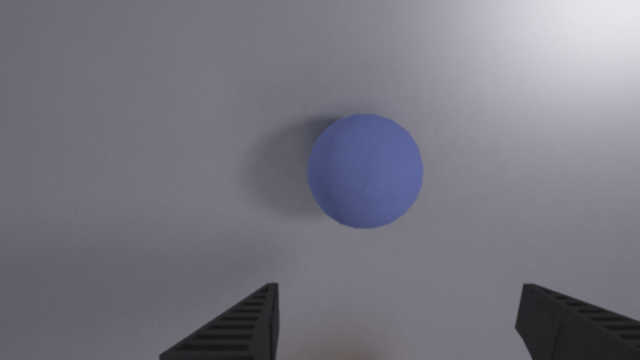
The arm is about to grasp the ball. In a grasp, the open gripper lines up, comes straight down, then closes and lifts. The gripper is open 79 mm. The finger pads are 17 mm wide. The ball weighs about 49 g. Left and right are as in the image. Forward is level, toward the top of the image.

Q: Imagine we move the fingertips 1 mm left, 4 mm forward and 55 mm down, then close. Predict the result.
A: It slips out of the fingers as they lift.

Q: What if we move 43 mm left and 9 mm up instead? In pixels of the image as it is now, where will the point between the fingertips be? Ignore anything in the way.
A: (265, 325)

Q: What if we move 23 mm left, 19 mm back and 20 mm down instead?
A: (328, 315)
